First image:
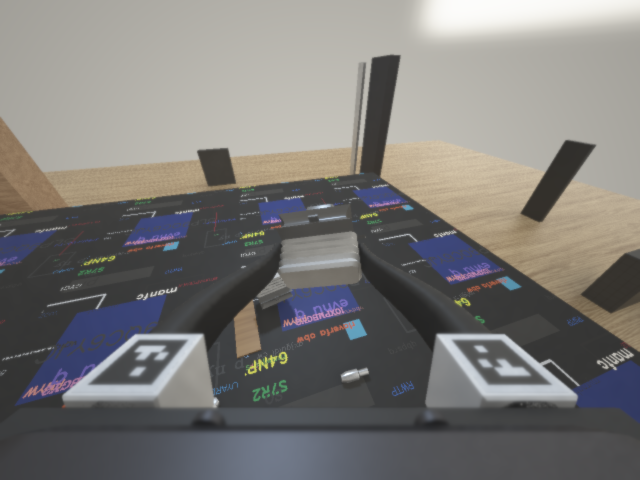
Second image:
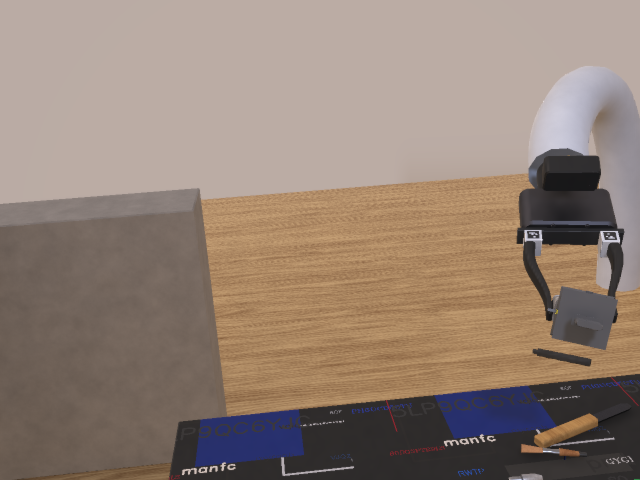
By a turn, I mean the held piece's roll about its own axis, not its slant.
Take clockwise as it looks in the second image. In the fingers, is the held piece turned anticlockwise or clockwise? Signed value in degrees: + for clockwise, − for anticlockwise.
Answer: 11

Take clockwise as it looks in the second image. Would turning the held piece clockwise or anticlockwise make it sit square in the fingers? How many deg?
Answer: Anticlockwise, 11°

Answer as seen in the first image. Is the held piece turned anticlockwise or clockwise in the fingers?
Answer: Anticlockwise

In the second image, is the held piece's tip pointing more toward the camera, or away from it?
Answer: Toward
